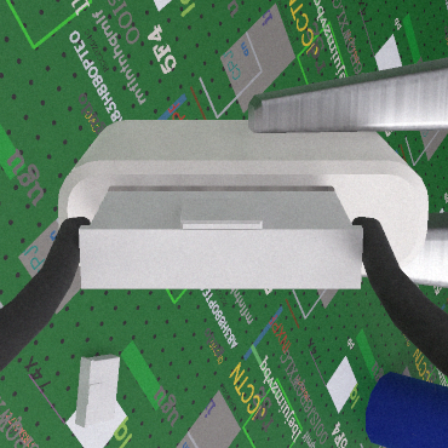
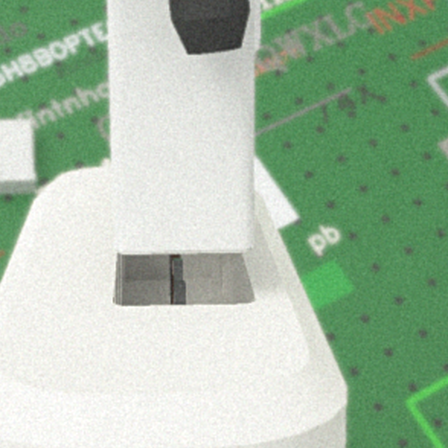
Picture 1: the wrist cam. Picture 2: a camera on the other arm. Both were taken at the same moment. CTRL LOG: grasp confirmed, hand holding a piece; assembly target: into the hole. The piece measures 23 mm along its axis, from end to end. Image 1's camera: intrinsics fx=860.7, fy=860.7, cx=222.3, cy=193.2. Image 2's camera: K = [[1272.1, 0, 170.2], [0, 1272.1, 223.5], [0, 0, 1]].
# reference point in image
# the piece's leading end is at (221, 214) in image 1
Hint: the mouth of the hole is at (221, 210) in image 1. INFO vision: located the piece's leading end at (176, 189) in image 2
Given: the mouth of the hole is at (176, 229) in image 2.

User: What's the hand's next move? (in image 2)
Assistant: It's lined up and straight, so push it straight in.
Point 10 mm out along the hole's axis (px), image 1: (221, 226)
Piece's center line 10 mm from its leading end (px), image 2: (174, 54)
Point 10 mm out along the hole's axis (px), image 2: (175, 97)
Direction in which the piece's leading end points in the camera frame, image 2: [0.01, 0.97, 0.23]
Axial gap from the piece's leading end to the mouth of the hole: 3 mm
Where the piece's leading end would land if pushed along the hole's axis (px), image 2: (176, 229)
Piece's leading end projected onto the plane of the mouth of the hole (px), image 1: (221, 210)
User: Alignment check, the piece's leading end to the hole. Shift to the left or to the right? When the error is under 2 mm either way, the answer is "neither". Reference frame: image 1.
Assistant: neither
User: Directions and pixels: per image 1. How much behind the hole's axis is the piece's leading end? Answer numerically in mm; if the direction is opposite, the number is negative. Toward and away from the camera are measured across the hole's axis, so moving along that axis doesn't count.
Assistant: 0
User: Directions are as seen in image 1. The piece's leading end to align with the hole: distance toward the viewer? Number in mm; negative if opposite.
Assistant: 0
